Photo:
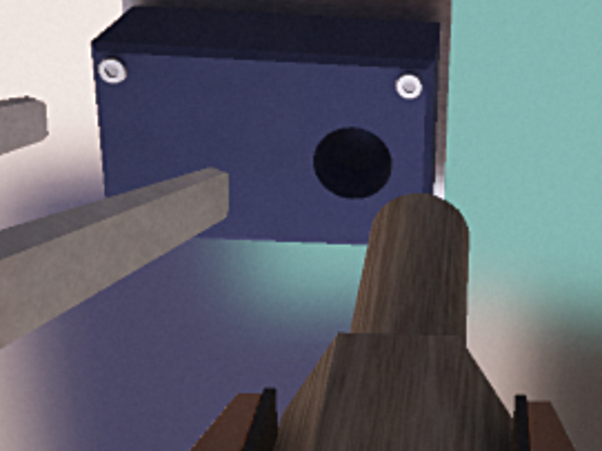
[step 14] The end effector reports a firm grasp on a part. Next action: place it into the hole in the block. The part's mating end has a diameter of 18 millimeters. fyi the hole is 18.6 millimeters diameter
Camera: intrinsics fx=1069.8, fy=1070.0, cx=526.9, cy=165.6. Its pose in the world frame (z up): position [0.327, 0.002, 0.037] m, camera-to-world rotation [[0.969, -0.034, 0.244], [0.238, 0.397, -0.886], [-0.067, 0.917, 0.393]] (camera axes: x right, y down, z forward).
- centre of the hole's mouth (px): [352, 163]

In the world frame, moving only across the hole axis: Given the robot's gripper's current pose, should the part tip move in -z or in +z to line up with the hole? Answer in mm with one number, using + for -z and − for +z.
-12

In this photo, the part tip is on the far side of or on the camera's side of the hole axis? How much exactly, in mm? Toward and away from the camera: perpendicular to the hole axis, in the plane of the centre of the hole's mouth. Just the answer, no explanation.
camera's side, 15 mm

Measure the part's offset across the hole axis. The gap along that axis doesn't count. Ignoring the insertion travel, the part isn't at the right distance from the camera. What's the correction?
Move it farther from the camera.
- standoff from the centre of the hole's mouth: 59 mm
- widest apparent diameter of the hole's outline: 79 px
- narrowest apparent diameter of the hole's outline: 71 px
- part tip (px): [420, 236]
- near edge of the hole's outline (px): [360, 128]

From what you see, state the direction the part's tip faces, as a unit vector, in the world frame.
[0.20, -0.98, -0.04]
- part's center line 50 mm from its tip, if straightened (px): [398, 401]
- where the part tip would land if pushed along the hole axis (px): [435, 120]
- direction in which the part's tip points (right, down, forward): [-0.03, -0.44, 0.90]

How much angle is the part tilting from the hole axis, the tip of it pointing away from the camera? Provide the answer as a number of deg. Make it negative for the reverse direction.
-2

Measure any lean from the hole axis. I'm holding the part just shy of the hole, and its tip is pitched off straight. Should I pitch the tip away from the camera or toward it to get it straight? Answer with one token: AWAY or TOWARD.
AWAY

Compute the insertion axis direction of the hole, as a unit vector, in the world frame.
[0.21, -0.98, 0.00]
